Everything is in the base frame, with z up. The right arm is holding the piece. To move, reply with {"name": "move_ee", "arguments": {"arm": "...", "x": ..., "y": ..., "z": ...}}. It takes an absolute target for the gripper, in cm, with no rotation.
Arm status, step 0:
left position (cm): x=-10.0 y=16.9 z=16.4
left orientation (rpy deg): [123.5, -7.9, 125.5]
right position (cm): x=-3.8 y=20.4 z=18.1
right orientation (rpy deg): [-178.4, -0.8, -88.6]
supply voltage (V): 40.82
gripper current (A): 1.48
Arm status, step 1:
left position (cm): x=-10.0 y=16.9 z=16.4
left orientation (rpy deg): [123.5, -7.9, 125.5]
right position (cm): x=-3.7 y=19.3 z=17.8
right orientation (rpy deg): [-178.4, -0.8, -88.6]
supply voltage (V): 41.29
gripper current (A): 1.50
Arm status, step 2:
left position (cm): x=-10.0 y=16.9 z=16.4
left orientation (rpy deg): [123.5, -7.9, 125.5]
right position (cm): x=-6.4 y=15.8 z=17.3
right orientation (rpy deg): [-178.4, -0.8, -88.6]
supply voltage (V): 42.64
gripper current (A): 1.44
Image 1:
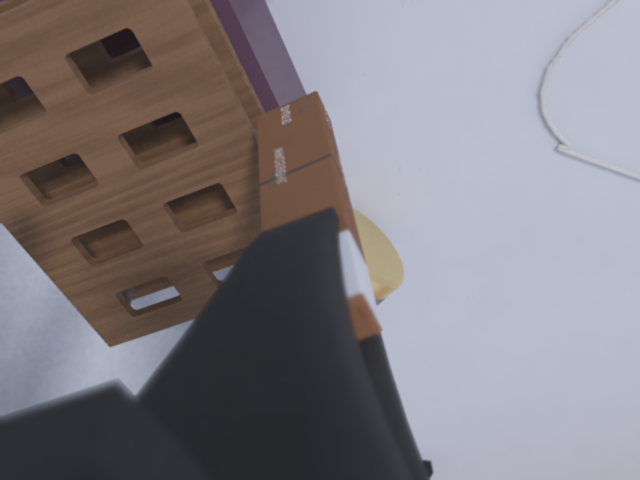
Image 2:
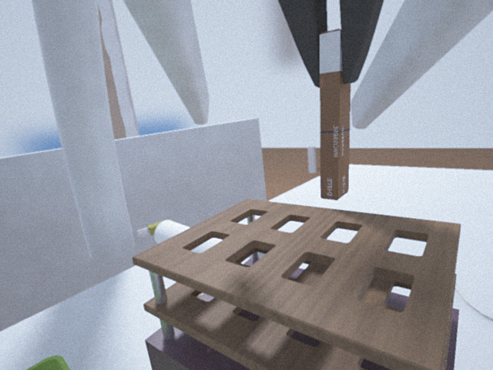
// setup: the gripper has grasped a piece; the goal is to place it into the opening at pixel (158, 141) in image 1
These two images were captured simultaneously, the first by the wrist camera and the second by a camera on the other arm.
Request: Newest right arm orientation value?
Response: [-178.4, -0.8, -88.6]

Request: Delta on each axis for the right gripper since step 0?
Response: x=-2.6 y=-4.6 z=-0.8

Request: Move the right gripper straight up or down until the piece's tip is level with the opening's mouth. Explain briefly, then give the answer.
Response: Now at x=-6.4 y=15.8 z=17.3
Move by x=0.0 y=0.0 z=-0.2
x: -6.4 + 0.0 = -6.4
y: 15.8 + 0.0 = 15.8
z: 17.3 - 0.2 = 17.1
Answer: {"name": "move_ee", "arguments": {"arm": "right", "x": -6.4, "y": 15.8, "z": 17.1}}

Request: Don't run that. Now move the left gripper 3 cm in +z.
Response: {"name": "move_ee", "arguments": {"arm": "left", "x": -10.0, "y": 16.9, "z": 19.4}}
